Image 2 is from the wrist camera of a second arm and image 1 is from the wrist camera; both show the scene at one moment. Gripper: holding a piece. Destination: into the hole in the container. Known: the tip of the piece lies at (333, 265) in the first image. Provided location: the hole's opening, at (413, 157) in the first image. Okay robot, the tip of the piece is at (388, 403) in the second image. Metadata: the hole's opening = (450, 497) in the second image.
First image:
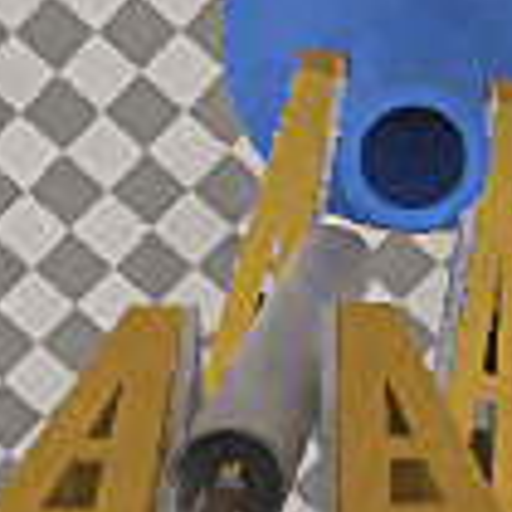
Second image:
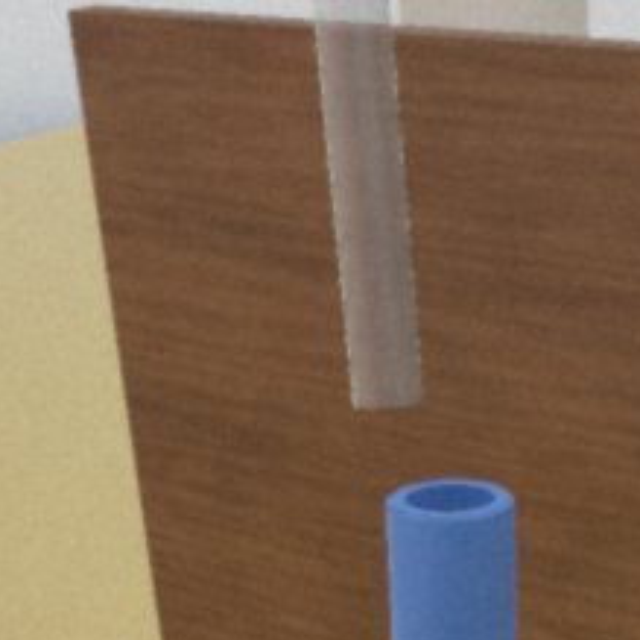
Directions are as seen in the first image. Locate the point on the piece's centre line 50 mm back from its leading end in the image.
(274, 387)

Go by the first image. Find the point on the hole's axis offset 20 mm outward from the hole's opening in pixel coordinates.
(411, 218)

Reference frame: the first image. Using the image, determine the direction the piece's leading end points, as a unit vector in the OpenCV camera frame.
[0.08, -0.17, 0.98]

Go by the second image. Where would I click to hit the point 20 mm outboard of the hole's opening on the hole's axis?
(445, 297)

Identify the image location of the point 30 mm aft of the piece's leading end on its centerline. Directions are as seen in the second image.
(357, 65)

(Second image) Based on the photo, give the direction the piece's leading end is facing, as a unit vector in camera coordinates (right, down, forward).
[0.08, 0.95, 0.30]

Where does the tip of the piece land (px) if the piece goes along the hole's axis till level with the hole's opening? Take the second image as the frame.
(393, 520)

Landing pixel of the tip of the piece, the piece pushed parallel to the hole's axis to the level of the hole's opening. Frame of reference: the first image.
(337, 228)

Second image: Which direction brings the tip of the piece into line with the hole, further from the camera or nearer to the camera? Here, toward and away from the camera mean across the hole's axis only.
further

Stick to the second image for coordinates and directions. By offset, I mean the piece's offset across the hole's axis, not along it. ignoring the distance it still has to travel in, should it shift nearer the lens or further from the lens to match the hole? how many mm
further from the lens, 7 mm

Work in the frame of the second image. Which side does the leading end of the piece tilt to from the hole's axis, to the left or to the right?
right

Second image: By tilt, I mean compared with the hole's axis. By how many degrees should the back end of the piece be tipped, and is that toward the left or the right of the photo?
3°, toward the right.

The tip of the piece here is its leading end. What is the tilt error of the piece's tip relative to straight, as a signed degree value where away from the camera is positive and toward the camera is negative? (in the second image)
-7°

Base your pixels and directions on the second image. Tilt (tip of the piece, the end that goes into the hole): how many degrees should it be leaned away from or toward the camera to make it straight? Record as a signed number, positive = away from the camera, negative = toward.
7°
